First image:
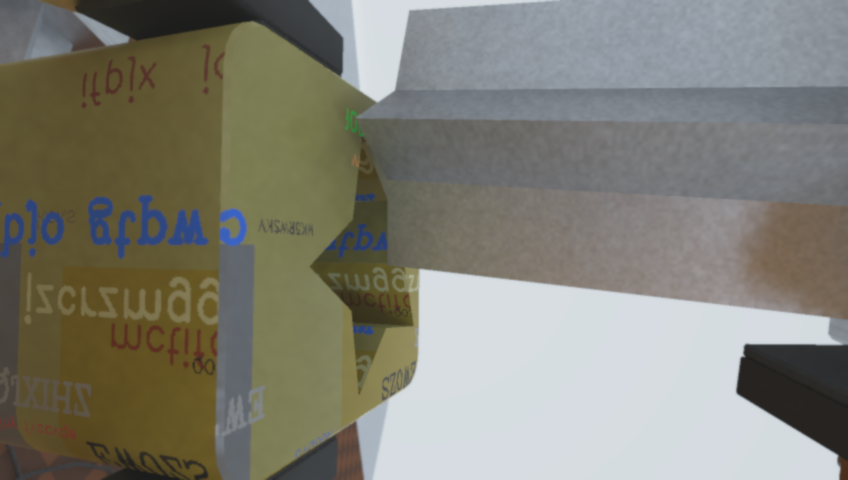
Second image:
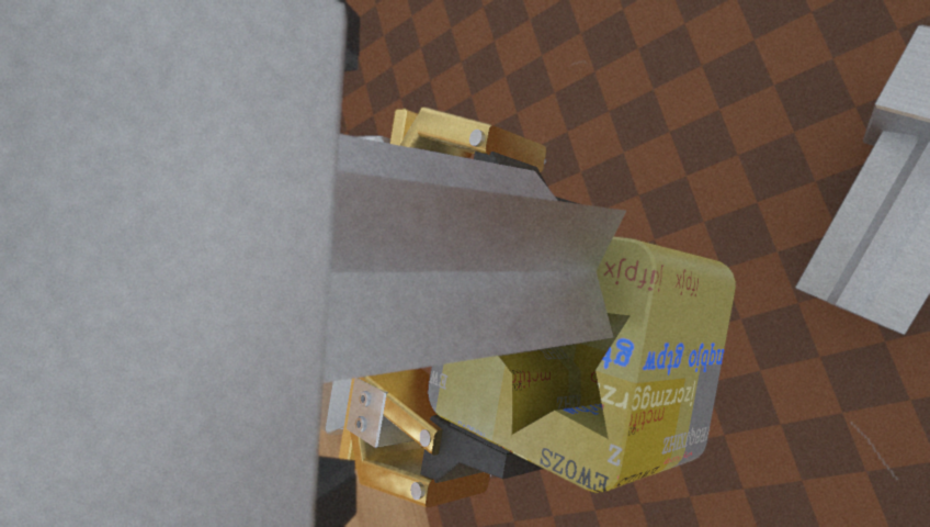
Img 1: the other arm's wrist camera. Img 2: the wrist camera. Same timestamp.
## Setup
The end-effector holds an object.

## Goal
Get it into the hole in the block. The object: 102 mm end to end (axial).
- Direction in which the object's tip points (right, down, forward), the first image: [-0.94, -0.09, 0.34]
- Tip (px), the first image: [413, 145]
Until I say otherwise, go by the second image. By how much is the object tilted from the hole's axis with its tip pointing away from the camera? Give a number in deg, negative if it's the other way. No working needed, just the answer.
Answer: -1.1
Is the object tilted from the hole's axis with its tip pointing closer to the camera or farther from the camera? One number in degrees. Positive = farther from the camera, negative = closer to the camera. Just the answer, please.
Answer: -1.1
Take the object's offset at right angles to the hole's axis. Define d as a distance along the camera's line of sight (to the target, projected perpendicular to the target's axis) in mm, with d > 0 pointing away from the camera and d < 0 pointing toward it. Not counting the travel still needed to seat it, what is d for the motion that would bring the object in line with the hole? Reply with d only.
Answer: 3.3
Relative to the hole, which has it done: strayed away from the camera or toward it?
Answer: toward
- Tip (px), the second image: [549, 264]
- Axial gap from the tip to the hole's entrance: 6.3 mm
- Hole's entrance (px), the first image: [378, 264]
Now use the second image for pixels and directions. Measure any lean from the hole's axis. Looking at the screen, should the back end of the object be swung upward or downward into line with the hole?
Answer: upward
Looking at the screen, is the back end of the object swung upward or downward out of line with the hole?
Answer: downward
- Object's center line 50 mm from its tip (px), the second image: [358, 263]
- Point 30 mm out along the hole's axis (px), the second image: [457, 358]
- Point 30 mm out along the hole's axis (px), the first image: [552, 267]
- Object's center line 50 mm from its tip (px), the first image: [743, 156]
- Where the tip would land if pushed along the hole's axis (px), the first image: [380, 147]
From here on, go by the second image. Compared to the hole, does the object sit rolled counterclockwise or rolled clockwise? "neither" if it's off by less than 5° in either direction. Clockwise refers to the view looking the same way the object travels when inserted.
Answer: neither
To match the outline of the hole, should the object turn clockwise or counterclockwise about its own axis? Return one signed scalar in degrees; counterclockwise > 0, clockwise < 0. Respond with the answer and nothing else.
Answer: -1.7
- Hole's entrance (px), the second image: [550, 355]
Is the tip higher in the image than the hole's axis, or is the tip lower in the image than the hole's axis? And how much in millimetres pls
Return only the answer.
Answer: Higher, 20.4 mm
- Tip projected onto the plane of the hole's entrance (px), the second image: [566, 267]
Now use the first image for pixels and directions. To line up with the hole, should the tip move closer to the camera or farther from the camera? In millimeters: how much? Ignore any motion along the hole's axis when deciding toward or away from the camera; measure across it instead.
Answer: Closer, 2.3 mm
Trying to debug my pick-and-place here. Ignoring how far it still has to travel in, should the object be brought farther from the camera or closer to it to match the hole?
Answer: Closer
